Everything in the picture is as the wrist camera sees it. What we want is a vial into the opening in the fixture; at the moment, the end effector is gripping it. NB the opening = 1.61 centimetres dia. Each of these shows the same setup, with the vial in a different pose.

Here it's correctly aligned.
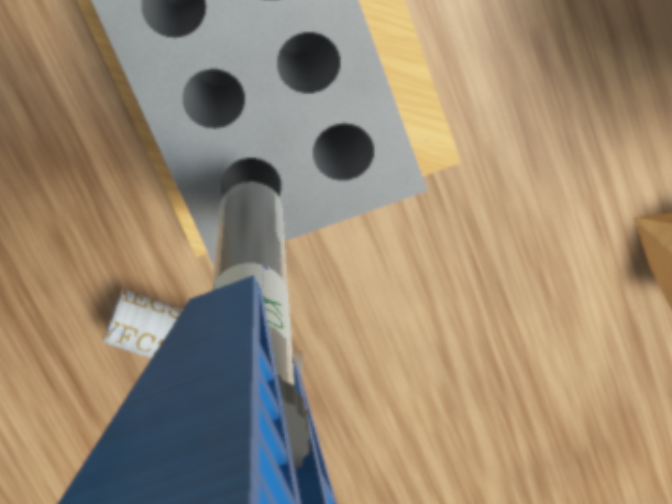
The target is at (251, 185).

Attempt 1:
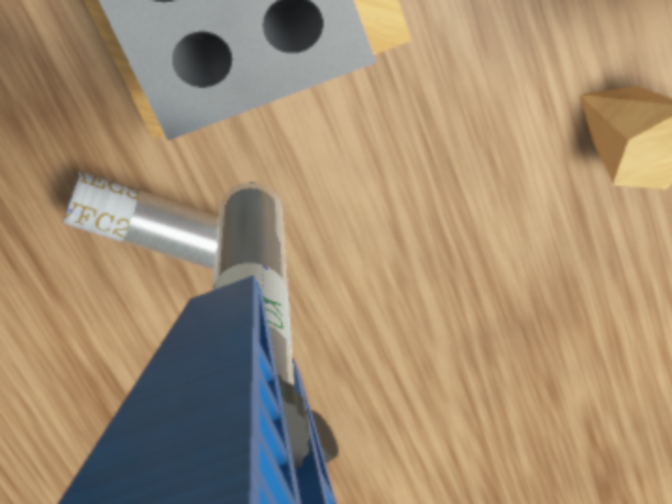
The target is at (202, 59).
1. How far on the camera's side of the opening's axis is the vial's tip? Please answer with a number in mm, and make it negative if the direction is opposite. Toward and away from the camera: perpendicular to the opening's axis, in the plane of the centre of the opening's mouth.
-28.1

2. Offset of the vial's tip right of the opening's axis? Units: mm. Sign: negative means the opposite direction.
+11.9

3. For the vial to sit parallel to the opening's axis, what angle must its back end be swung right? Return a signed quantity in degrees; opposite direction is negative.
+2

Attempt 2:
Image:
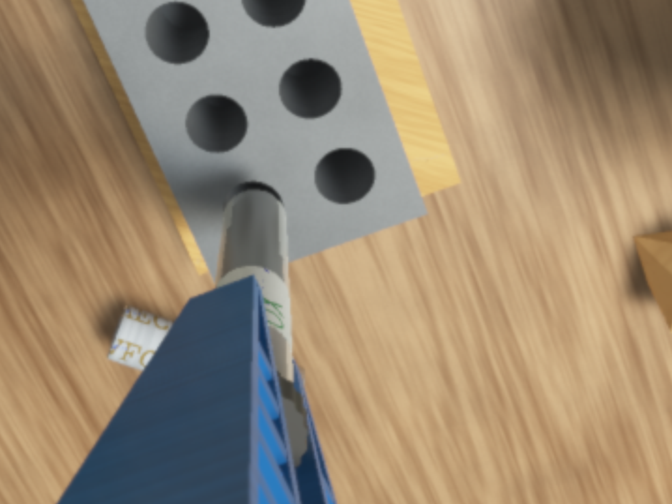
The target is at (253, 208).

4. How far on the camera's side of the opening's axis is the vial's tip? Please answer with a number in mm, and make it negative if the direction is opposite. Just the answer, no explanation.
+4.8

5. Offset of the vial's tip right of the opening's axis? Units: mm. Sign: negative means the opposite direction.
+0.3

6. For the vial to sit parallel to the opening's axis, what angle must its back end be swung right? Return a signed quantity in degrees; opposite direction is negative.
+1

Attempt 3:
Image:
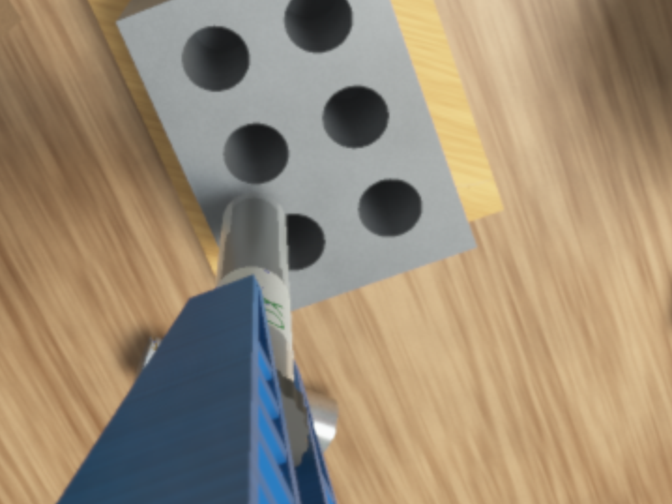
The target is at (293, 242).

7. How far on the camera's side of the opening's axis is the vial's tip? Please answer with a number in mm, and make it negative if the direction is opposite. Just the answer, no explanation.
+7.6

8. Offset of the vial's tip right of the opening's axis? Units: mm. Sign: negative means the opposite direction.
-9.6

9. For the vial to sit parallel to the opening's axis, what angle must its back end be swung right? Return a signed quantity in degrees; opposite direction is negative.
+1

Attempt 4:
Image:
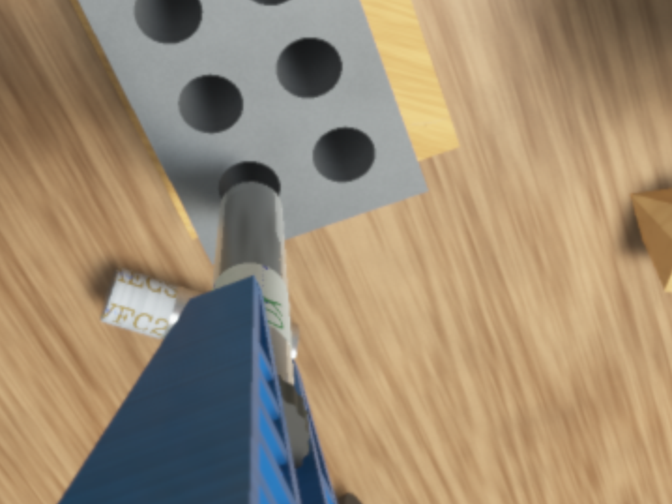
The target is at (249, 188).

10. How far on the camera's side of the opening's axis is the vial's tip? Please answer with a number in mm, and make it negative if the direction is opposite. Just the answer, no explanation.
+0.1

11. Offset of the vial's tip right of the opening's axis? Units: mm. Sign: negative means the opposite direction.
+0.2

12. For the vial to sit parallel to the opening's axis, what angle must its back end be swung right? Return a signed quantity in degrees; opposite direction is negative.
+1

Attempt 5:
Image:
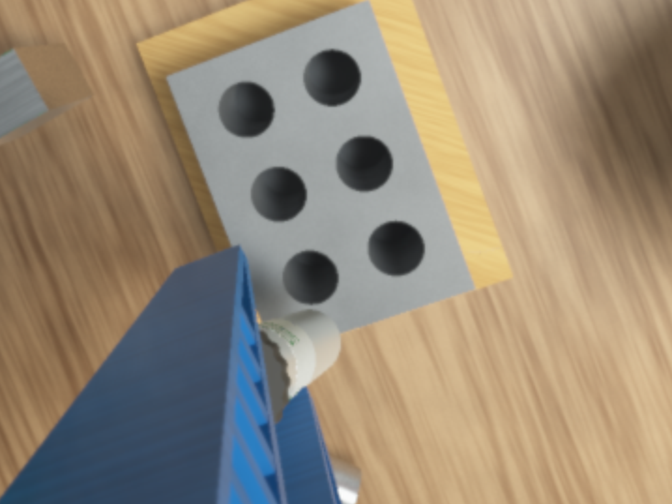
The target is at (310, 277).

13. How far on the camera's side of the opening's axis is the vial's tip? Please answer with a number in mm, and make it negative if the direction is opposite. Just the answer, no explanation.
-6.0

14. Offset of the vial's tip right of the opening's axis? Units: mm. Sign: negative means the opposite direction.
+1.9

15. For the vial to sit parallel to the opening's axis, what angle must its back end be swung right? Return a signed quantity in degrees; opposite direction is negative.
+9

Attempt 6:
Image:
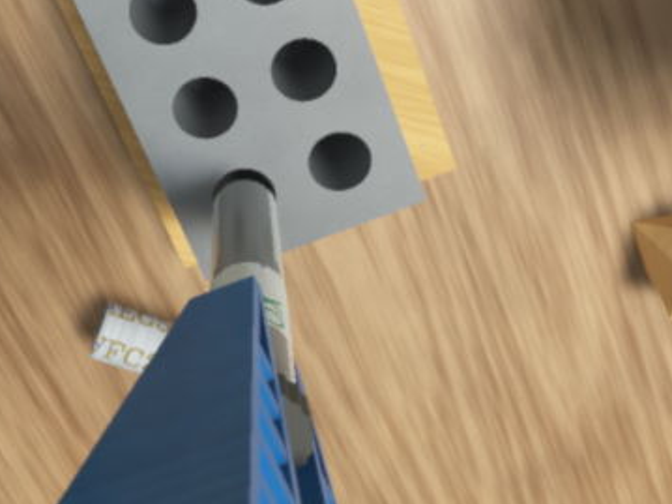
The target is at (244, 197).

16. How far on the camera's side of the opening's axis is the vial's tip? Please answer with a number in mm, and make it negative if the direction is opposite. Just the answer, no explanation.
0.0

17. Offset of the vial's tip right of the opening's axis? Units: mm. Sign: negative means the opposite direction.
-0.1

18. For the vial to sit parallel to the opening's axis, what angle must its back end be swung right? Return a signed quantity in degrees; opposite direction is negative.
0

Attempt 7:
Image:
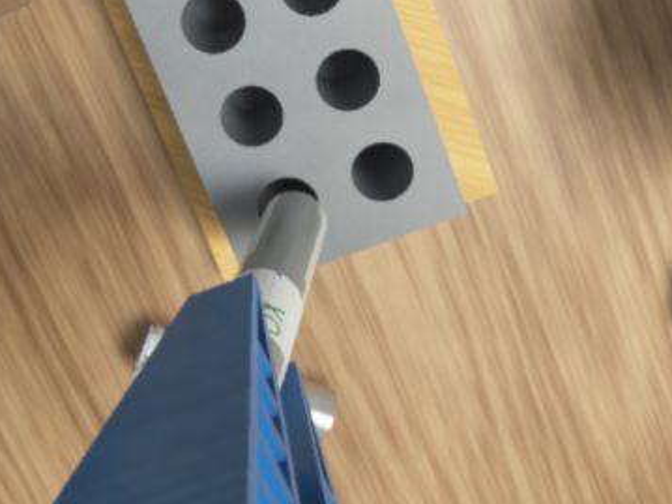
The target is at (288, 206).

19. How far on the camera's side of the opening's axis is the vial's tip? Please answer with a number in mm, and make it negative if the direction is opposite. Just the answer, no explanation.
+0.5

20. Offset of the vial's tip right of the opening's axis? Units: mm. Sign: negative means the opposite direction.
+1.7

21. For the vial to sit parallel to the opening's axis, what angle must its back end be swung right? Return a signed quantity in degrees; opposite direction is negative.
+10
